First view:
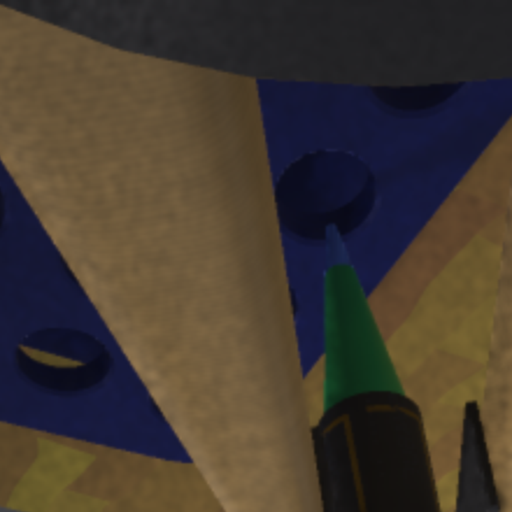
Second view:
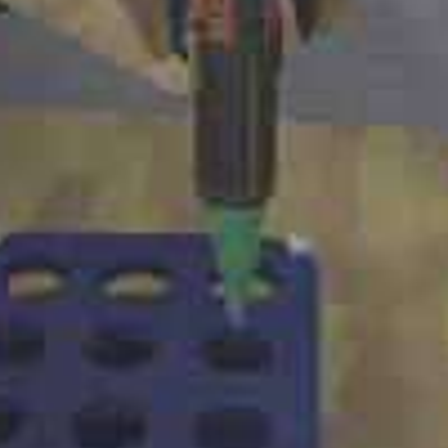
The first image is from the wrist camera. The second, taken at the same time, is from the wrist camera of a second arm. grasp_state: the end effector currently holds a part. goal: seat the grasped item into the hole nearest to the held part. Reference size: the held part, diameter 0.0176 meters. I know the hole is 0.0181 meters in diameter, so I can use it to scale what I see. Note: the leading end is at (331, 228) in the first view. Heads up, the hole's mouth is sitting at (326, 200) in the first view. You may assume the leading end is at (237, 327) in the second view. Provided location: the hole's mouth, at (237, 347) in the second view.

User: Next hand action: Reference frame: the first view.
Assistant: It's lined up and straight, so slide it straight in.

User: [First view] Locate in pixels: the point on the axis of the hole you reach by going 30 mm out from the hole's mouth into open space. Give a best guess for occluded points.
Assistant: (354, 347)

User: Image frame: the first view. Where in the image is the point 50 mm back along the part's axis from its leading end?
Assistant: (379, 483)

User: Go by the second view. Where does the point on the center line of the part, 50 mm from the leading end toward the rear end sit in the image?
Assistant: (235, 145)

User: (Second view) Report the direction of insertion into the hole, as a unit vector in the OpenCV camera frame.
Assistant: [0.01, 0.81, 0.59]

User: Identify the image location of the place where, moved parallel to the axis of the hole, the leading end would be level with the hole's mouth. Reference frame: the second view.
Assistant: (237, 347)

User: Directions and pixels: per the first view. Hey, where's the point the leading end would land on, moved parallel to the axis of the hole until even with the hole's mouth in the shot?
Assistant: (325, 200)
